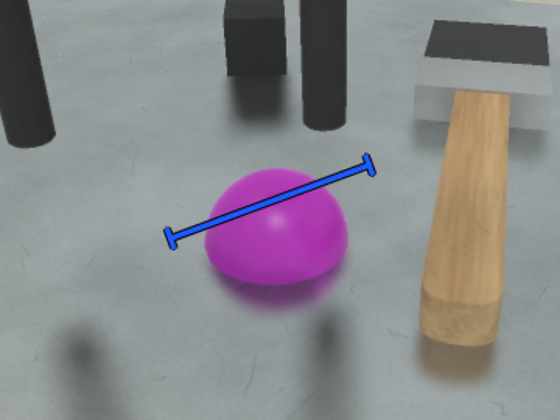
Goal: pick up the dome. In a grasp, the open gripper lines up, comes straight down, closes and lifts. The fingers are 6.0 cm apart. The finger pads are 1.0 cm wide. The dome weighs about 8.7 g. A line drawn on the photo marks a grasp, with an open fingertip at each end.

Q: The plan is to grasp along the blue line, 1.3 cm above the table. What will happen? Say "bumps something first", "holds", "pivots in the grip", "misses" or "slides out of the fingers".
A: slides out of the fingers
